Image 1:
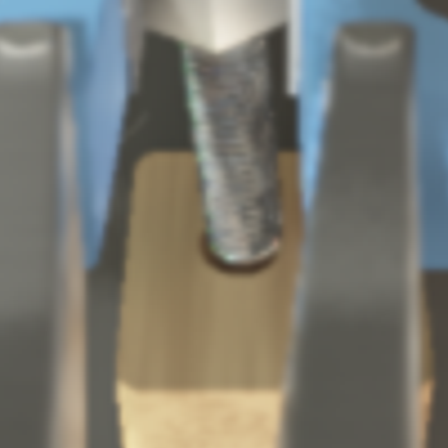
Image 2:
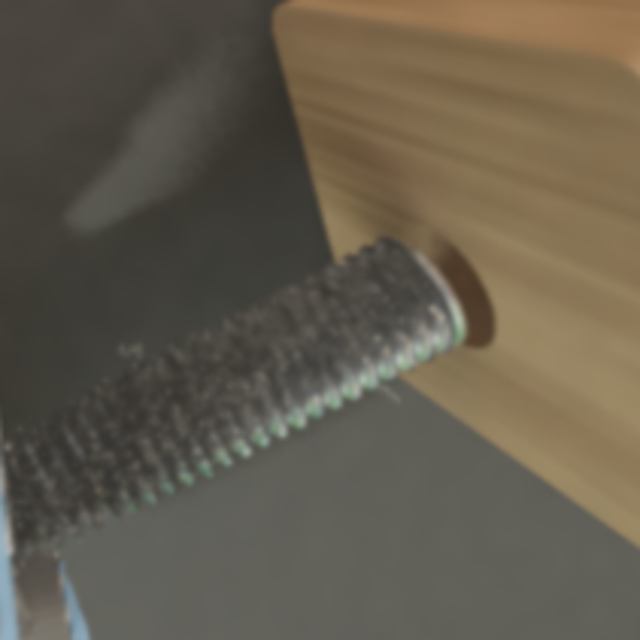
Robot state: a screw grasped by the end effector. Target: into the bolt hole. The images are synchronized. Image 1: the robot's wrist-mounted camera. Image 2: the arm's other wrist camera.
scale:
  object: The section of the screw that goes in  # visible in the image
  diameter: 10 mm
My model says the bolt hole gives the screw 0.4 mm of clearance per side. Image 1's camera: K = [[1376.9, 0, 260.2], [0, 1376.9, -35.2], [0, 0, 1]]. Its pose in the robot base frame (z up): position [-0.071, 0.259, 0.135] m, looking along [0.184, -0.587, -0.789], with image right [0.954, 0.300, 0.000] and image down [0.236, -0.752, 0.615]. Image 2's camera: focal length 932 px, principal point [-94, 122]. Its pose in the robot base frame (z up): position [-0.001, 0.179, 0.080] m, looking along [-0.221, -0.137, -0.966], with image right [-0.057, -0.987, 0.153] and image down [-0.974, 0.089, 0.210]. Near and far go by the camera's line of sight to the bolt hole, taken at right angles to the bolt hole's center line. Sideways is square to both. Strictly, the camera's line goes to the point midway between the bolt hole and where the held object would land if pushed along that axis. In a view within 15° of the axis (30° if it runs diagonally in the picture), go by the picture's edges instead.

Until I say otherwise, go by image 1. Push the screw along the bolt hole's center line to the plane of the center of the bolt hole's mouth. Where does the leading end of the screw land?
[245, 244]
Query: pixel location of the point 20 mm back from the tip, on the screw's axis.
[232, 122]
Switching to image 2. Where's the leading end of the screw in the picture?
[421, 289]
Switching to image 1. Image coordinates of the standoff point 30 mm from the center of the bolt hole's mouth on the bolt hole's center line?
[238, 71]
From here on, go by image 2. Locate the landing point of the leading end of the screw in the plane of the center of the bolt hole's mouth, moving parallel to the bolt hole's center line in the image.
[443, 279]
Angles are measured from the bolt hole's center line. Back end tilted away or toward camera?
away
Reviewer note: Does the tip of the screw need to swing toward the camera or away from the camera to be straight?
The tip needs to swing 2° away from the camera.
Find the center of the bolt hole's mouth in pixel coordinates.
[444, 285]
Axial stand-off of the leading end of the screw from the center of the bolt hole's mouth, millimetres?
2.0 mm
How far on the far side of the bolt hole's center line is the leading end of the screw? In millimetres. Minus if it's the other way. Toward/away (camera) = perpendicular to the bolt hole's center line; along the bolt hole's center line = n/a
-0.5
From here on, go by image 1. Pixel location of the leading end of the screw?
[245, 233]
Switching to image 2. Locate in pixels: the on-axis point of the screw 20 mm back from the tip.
[201, 402]
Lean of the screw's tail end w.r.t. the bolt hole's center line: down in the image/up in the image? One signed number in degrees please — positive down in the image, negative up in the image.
3
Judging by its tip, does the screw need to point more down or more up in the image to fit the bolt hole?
down
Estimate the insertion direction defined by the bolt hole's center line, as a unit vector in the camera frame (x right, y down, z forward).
[0.92, -0.38, 0.06]
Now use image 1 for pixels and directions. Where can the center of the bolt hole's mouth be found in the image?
[240, 243]
